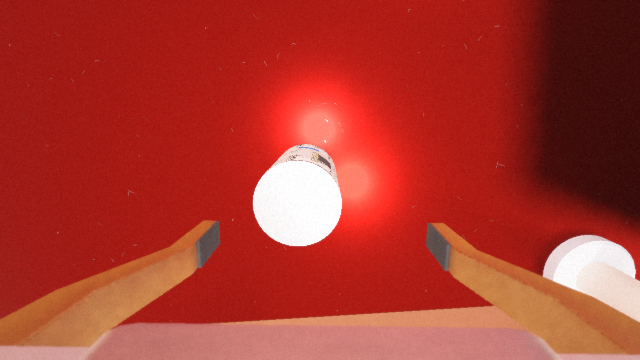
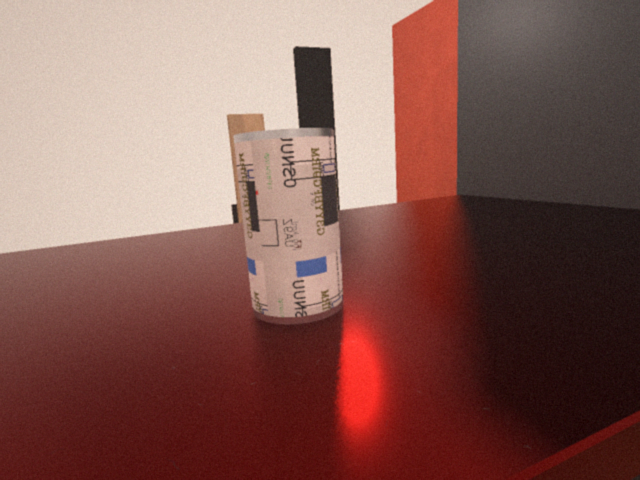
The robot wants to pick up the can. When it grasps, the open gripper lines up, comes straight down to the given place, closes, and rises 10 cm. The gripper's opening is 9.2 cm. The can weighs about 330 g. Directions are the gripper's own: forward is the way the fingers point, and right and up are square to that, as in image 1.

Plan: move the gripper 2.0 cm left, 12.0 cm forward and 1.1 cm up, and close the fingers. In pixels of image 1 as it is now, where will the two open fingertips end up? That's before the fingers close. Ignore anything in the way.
[239, 164] and [355, 164]

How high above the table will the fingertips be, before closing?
9.9 cm

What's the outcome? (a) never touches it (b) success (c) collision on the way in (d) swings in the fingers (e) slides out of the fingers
e

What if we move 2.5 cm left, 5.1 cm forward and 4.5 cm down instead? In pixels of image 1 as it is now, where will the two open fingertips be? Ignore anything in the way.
[210, 270] and [356, 272]

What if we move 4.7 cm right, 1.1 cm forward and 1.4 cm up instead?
[325, 196] and [522, 198]

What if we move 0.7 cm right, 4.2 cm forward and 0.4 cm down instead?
[255, 211] and [416, 213]

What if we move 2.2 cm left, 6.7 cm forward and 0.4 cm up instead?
[218, 189] and [361, 190]

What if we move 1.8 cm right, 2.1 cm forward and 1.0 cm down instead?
[268, 236] and [447, 238]

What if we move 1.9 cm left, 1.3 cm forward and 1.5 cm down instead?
[192, 250] and [377, 252]

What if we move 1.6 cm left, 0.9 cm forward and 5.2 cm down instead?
[199, 322] and [381, 324]

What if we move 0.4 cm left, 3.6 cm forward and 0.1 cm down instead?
[232, 210] and [398, 212]
